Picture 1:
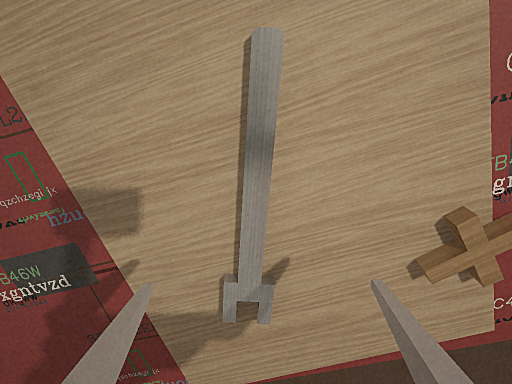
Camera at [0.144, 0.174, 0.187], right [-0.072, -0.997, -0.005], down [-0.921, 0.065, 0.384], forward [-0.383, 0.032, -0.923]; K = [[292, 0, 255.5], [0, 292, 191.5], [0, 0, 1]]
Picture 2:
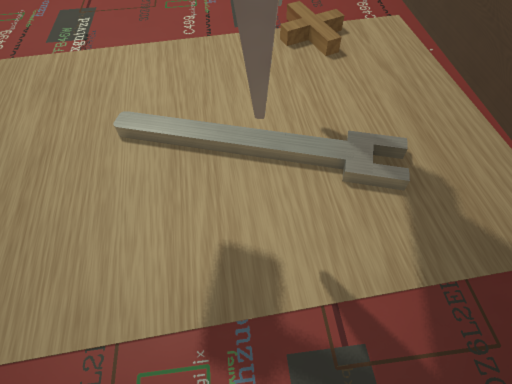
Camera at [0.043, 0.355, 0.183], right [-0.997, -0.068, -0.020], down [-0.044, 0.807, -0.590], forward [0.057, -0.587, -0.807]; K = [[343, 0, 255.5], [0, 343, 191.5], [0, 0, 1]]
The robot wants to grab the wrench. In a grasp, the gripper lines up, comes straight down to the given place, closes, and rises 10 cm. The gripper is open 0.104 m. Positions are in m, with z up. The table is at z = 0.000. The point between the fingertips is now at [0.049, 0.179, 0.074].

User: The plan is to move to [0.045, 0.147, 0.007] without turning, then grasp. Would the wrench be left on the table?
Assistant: No.

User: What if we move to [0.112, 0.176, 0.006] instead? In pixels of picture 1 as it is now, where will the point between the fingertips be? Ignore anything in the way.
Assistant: [259, 125]

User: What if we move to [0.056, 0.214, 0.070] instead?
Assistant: [188, 271]

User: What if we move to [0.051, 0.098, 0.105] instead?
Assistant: [480, 323]

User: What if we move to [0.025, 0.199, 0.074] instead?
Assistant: [225, 323]

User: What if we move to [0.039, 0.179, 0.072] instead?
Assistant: [262, 297]

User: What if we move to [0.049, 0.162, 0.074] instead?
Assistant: [297, 281]

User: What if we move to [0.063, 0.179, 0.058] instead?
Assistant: [259, 241]
